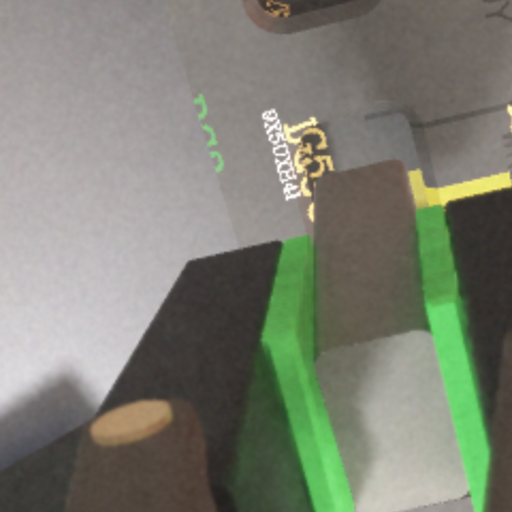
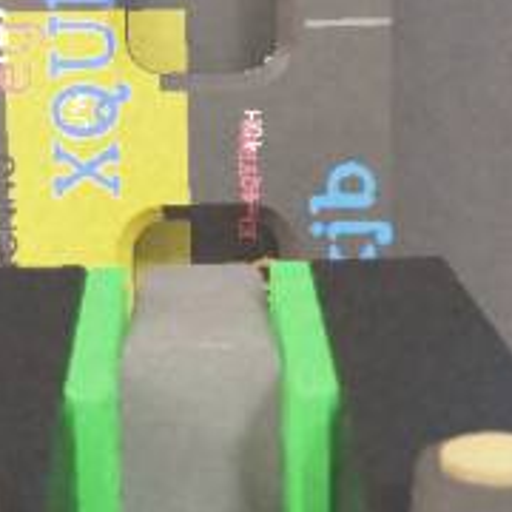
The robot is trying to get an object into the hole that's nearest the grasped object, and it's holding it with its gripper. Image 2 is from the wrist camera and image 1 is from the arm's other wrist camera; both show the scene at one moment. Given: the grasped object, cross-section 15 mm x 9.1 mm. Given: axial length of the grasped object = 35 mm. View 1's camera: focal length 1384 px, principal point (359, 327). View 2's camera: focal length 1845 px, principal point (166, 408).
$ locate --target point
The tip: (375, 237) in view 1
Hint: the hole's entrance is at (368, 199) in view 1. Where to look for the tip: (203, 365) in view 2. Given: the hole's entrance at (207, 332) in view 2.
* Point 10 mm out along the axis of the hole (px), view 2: (208, 353)
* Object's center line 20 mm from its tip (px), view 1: (384, 332)
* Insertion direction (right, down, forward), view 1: [-0.03, -0.46, 0.89]
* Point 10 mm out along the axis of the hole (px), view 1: (372, 237)
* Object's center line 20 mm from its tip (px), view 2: (202, 421)
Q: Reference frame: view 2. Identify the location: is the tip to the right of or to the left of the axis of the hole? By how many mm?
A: 0.4 mm left
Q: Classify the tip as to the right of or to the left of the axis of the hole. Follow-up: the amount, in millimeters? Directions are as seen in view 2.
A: 0.4 mm left
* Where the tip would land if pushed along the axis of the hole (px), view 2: (202, 339)
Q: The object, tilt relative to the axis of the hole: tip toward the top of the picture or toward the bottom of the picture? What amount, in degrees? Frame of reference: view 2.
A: 0°
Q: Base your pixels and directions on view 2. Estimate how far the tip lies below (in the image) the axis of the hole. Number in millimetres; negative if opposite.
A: 0.6
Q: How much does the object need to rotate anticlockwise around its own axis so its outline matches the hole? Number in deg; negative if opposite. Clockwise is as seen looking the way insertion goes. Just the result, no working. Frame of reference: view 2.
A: 0
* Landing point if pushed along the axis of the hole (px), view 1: (371, 193)
